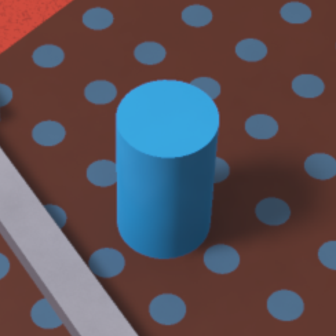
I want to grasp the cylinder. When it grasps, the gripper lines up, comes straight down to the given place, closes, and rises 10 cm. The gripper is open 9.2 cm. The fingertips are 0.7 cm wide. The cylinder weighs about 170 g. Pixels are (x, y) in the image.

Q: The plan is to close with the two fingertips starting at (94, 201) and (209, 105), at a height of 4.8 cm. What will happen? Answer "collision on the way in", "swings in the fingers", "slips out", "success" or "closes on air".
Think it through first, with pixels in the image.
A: Way in: clear.
The fingers overlap it by 3.9 cm from their tips.
Width at the pads: 4.8 cm
Once gripped, the pads press on it about 10° from head-on.
Weight: about 170 g
Center of mass: (165, 172), 1.2 cm horizontally from the middle of where it's gripped
The pads can hold that.
Answer: success
